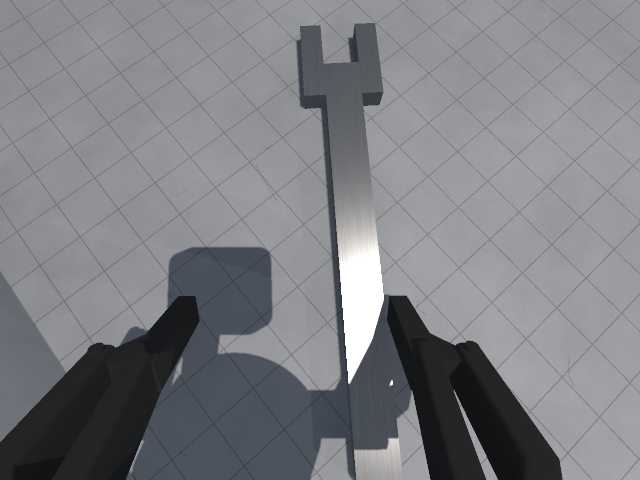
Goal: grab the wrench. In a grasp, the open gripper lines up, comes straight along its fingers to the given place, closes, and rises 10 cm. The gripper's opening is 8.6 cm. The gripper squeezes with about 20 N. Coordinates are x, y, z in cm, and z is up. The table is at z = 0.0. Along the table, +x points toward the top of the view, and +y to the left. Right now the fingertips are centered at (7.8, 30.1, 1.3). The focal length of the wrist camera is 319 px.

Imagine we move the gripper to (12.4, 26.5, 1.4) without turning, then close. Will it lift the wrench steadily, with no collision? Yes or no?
Yes

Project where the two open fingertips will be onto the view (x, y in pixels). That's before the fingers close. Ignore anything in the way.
(281, 212) and (459, 212)

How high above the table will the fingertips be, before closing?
1.4 cm
